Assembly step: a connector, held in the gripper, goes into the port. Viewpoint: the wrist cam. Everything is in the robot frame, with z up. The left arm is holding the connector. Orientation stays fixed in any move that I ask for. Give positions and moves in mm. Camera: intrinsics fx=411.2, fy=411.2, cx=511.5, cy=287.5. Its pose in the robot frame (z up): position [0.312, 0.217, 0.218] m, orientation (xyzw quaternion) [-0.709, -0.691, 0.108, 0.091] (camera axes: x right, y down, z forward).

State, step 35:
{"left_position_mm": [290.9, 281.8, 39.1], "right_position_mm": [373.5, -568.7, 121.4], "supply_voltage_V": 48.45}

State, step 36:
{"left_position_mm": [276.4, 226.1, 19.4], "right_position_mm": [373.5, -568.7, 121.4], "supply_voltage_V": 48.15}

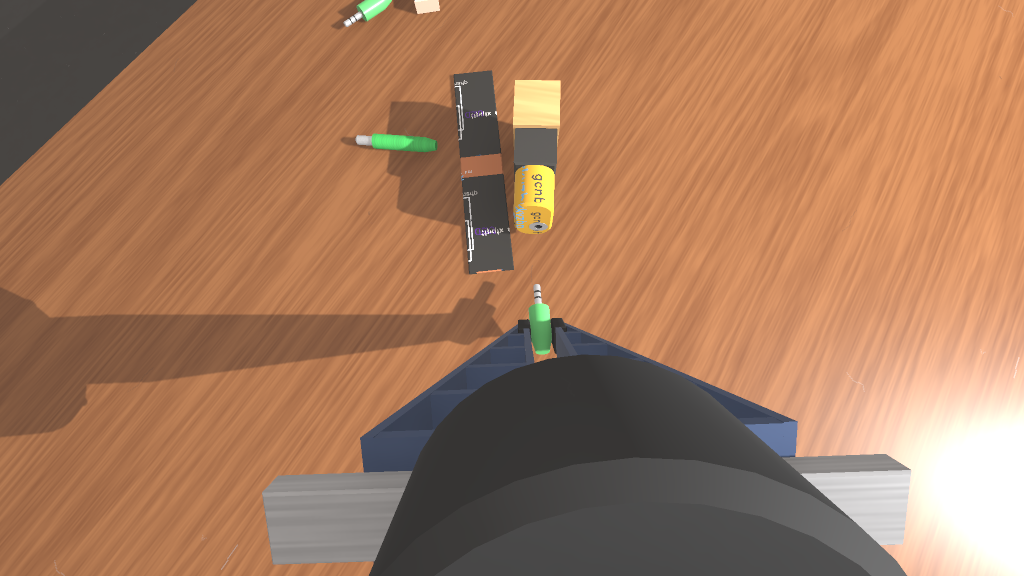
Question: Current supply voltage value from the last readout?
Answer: 48.15 V
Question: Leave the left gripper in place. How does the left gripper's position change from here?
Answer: [0.0, 0.0, 0.0]
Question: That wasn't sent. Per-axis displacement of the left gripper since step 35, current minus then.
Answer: [-14.5, -55.7, -19.7]
